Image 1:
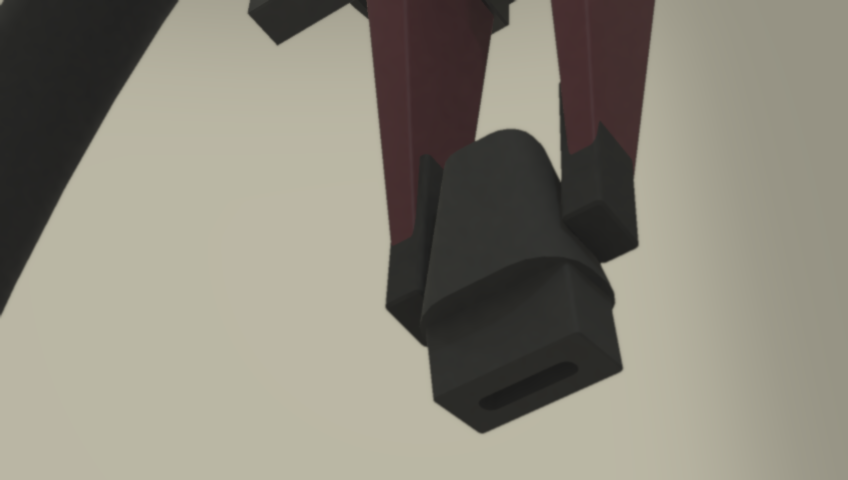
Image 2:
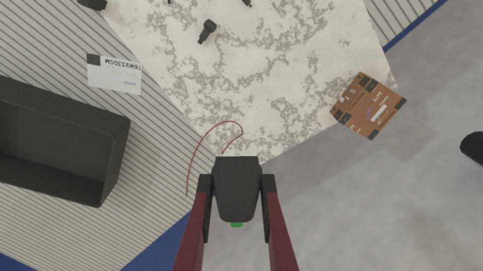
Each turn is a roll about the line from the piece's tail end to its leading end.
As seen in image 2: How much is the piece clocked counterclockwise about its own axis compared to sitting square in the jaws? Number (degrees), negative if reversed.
0
